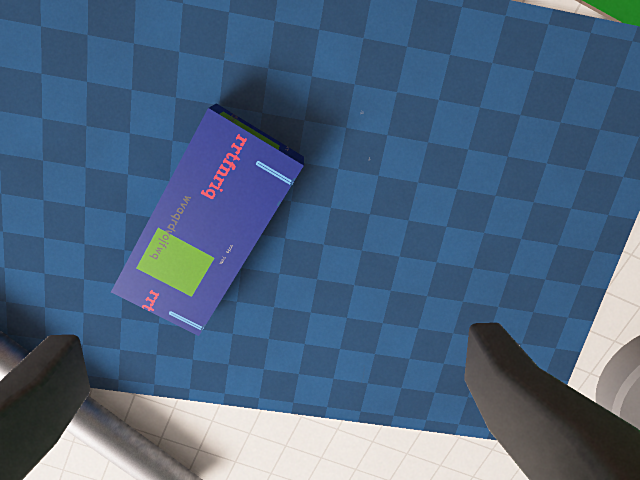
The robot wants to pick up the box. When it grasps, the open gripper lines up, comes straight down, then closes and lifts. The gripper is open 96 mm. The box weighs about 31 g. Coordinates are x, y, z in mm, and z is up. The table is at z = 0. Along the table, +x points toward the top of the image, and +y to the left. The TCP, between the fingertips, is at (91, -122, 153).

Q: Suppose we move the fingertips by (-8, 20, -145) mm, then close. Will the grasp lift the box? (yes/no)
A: no

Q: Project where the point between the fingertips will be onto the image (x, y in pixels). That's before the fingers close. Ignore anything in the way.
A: (255, 215)

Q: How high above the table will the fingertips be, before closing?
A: 8 mm

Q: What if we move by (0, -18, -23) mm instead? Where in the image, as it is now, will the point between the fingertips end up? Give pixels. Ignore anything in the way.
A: (342, 314)

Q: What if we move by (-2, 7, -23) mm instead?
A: (257, 321)
